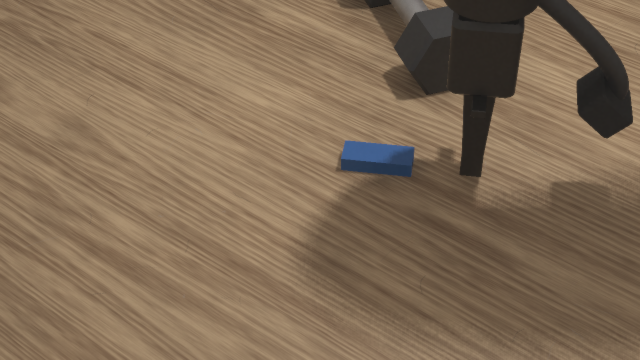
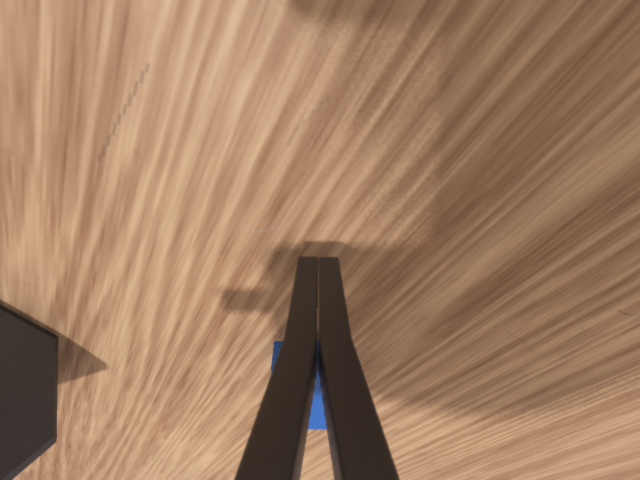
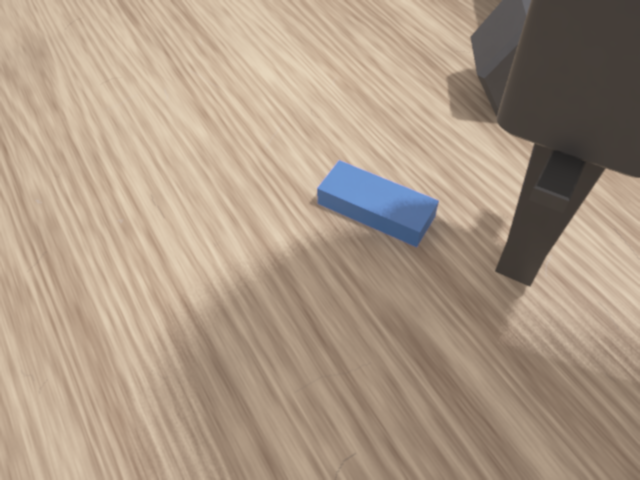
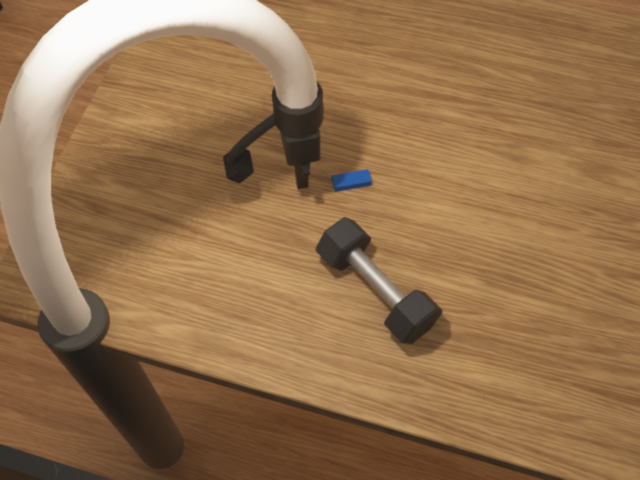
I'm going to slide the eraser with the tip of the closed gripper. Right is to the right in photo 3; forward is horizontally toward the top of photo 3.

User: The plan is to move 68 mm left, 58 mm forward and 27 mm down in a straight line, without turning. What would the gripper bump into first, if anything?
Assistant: The table
